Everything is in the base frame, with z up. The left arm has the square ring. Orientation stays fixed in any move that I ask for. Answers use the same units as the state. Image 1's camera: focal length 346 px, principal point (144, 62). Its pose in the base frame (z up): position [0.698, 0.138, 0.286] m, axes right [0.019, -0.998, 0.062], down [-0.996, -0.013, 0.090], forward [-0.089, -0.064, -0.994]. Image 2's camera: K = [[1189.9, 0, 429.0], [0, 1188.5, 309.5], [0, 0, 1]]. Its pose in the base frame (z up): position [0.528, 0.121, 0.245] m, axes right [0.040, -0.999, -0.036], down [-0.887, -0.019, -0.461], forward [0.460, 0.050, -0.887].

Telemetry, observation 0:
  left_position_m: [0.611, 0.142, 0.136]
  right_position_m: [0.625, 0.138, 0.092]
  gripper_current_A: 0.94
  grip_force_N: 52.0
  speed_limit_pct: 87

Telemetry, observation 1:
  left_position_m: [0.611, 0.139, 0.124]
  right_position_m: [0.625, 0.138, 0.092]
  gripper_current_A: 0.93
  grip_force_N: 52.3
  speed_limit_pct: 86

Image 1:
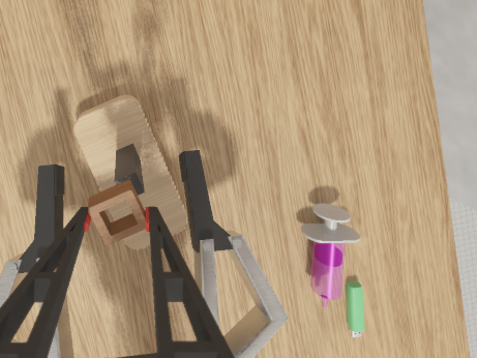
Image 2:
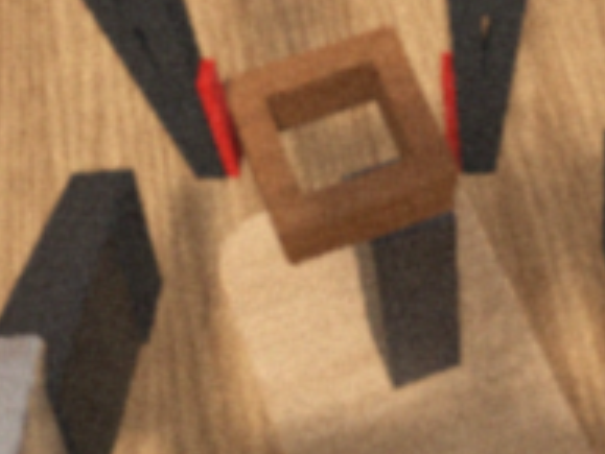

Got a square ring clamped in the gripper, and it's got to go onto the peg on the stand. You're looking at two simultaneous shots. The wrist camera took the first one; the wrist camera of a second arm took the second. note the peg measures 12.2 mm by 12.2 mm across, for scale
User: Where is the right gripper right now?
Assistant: [0.625, 0.138, 0.092]
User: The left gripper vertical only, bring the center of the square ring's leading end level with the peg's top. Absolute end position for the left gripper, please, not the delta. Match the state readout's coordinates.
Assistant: [0.611, 0.139, 0.111]
